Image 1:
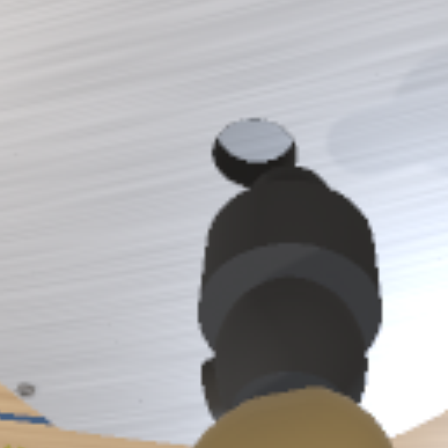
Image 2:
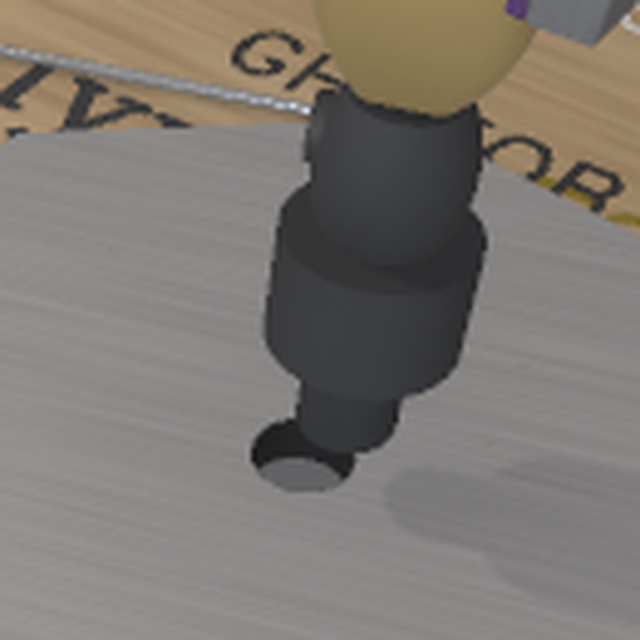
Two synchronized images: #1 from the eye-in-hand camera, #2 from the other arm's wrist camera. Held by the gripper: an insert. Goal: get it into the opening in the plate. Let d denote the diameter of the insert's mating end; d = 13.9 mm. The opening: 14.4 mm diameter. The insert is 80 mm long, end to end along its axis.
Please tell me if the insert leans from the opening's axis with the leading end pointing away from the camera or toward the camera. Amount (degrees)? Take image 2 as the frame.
4° toward
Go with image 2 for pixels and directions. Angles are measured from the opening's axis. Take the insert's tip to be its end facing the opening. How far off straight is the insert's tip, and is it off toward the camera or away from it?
4°, toward the camera
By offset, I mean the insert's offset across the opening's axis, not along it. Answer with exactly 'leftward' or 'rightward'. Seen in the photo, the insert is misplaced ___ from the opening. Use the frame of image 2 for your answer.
rightward
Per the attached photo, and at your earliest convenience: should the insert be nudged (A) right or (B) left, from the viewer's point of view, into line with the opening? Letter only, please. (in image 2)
B
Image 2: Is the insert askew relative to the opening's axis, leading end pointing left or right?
left
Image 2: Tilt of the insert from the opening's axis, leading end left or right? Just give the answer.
left
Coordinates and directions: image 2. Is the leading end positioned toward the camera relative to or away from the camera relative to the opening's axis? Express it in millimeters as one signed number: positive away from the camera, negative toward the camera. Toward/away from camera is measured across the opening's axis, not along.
-4
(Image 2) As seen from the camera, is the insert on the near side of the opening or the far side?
near
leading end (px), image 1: [290, 198]
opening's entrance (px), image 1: [254, 154]
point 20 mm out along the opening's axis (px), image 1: [251, 224]
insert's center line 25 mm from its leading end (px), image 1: [290, 290]
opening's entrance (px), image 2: [303, 455]
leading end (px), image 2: [345, 421]
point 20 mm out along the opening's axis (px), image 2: [317, 350]
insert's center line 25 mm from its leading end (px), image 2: [374, 272]
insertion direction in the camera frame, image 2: [0.01, 0.61, 0.79]
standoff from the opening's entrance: 11 mm
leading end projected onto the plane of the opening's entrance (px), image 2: [336, 478]
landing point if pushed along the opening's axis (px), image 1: [290, 160]
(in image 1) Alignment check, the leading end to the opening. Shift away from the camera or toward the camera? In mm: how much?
1 mm toward
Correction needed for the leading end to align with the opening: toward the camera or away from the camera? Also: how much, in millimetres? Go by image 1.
1 mm toward
